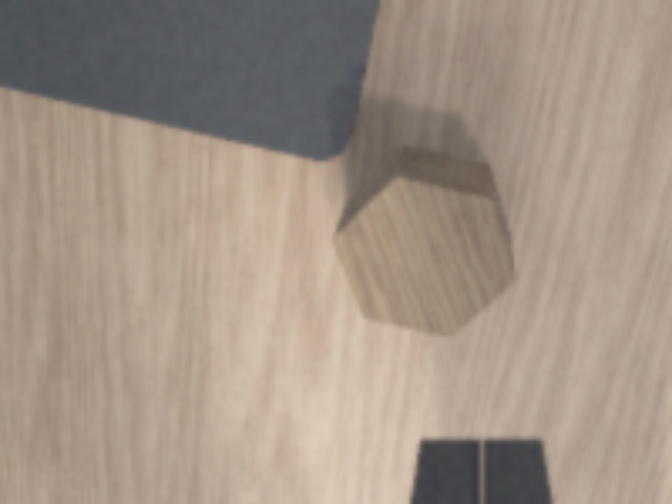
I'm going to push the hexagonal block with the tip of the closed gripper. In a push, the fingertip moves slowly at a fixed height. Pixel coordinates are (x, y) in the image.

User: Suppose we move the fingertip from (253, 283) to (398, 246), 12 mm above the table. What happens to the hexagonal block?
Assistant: It slides along with almost no turn.
